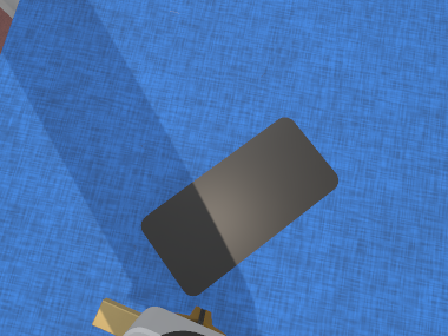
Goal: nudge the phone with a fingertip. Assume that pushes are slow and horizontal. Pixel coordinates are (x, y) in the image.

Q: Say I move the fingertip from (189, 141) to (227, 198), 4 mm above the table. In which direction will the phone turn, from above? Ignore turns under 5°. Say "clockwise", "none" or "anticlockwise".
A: anticlockwise
